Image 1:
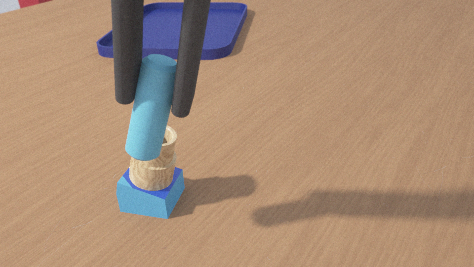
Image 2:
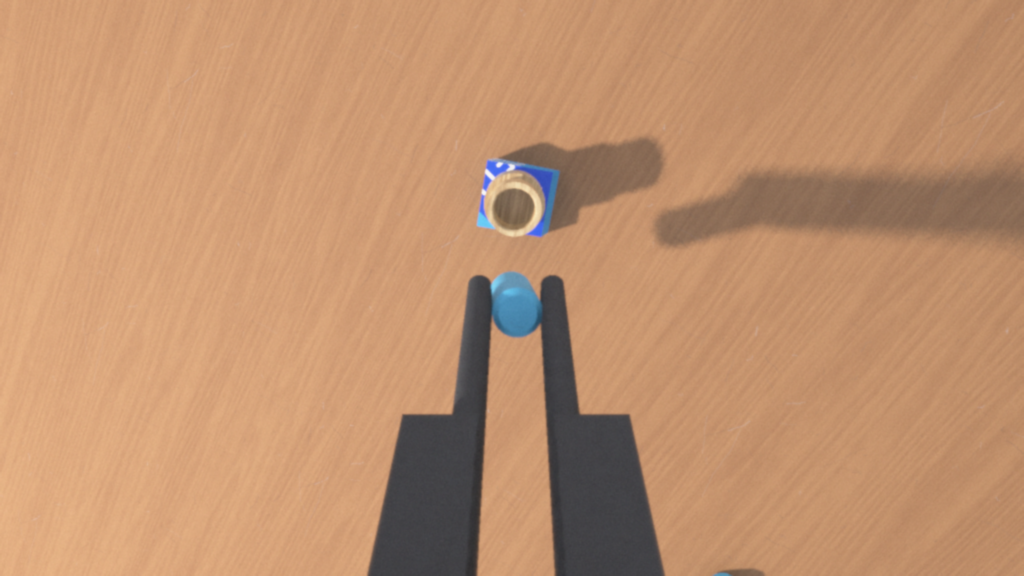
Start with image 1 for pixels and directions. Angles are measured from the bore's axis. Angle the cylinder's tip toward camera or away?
away

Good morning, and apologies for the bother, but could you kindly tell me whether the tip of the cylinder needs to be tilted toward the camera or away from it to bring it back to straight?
Away

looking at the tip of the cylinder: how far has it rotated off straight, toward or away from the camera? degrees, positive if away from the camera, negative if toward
-6°

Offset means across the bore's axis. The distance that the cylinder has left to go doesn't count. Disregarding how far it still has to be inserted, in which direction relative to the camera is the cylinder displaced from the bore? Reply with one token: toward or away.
toward

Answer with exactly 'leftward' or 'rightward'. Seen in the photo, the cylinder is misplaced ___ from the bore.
leftward

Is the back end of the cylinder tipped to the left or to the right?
right

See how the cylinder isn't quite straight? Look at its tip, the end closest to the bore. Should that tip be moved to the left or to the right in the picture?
Right
